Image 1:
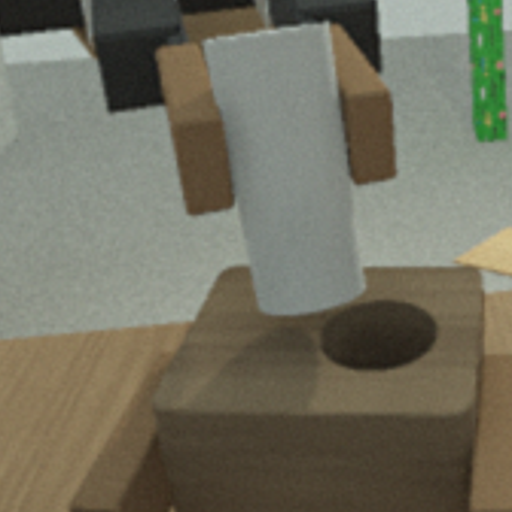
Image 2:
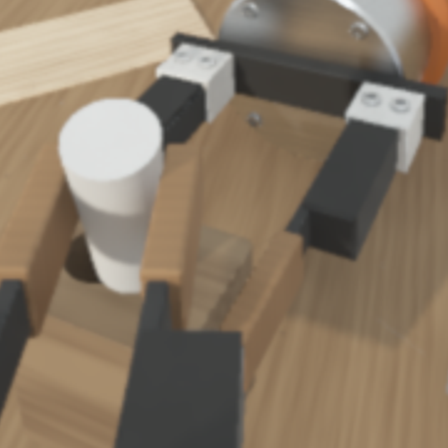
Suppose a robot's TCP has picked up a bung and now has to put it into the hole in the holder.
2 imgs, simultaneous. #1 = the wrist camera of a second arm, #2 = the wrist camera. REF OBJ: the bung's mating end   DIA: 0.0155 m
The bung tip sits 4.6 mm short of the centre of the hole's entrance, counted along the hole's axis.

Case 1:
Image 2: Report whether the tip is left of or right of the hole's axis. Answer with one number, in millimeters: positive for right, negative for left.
5.9
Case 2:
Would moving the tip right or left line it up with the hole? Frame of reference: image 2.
Left
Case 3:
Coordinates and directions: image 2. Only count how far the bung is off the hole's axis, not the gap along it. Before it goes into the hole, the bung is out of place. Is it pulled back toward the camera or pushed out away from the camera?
Pulled back
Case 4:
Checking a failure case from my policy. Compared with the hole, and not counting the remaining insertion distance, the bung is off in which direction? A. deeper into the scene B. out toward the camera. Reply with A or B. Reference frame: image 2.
B
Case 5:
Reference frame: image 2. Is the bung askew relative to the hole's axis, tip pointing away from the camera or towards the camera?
Away
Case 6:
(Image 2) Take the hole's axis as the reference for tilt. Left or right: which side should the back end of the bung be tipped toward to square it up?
Right
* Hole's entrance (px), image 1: (378, 333)
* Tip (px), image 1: (312, 296)
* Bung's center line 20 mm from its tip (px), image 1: (287, 155)
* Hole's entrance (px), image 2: (103, 253)
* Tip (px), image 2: (133, 257)
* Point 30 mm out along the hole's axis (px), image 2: (88, 129)
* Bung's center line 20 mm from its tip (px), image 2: (122, 197)
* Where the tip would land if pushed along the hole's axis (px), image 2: (135, 275)
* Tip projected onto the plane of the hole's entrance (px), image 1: (315, 323)
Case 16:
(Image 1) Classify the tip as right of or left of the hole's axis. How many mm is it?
8.5 mm left
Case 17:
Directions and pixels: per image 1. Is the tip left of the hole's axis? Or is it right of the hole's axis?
Left
